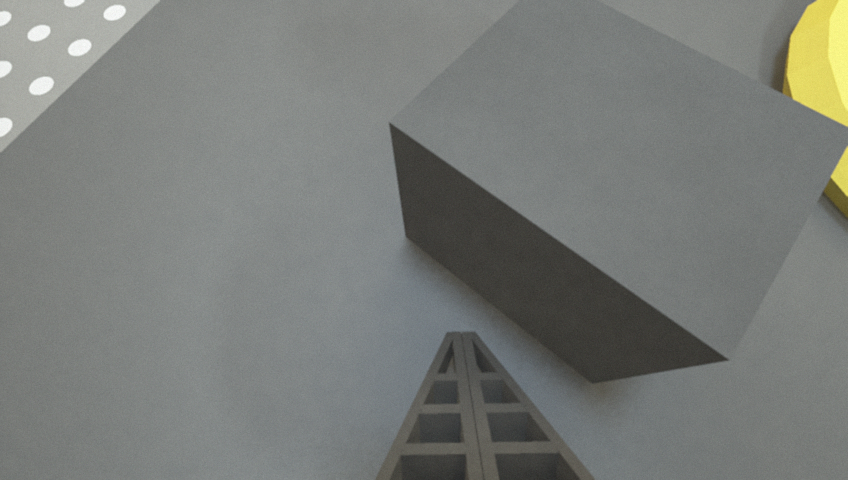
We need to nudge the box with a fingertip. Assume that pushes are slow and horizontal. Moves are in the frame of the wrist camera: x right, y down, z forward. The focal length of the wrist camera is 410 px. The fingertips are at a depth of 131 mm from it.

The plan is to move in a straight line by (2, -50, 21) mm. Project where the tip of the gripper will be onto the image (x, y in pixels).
(461, 191)

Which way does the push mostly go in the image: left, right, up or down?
up

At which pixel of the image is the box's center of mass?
(571, 197)

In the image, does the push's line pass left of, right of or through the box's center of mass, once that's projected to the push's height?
Left of it

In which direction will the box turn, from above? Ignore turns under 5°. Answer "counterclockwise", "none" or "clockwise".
clockwise
